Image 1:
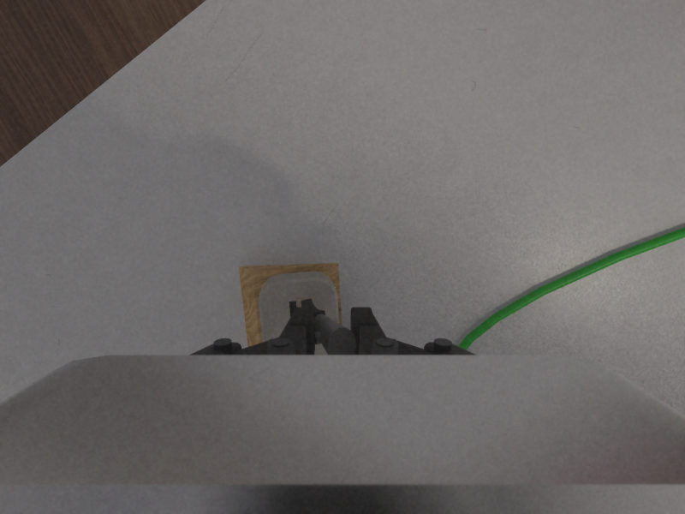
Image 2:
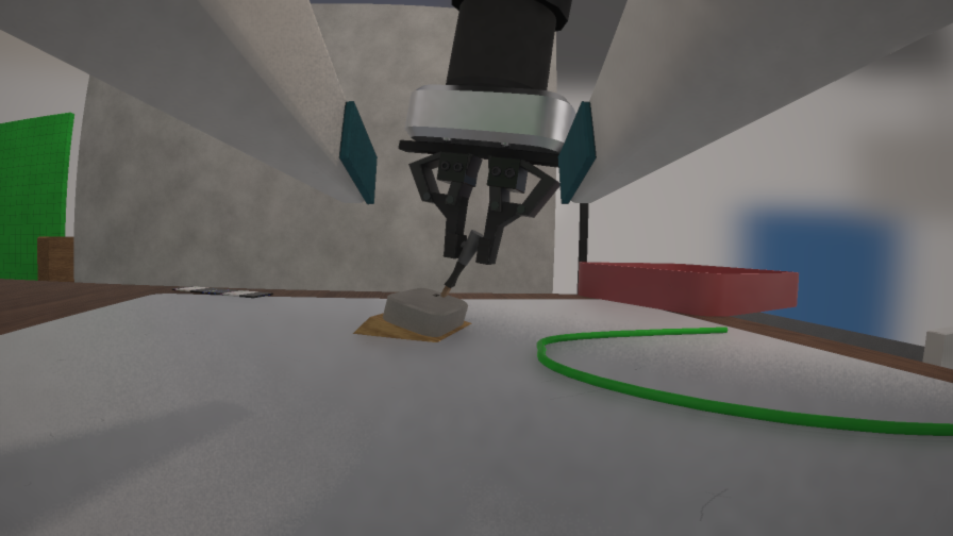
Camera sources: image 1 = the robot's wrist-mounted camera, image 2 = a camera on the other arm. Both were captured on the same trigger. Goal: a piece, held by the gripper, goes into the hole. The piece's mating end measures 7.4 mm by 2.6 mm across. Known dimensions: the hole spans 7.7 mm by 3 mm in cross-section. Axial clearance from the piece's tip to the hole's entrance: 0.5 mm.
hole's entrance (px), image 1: [293, 309]
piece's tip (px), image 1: [302, 305]
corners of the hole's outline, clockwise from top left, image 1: [289, 301], [296, 300], [297, 318], [290, 318]
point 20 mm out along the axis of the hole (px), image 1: [294, 328]
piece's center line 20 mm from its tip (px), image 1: [317, 321]
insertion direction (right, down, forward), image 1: [-0.12, -0.18, 0.98]
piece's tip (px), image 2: [443, 296]
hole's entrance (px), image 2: [436, 295]
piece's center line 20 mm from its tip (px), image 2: [459, 267]
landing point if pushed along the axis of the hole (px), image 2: [443, 296]
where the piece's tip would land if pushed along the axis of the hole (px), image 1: [302, 305]
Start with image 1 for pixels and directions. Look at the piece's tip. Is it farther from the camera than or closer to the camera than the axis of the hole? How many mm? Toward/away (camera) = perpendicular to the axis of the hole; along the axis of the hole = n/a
1.7 mm closer
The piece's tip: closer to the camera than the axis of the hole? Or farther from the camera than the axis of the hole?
closer
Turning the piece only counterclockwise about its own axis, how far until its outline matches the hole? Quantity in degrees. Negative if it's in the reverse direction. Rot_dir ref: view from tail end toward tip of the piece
-2.9
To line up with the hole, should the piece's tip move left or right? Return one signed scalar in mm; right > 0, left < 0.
-3.8
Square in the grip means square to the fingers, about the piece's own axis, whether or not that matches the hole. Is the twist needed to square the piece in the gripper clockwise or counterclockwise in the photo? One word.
clockwise
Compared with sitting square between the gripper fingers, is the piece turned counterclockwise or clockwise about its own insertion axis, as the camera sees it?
Counterclockwise
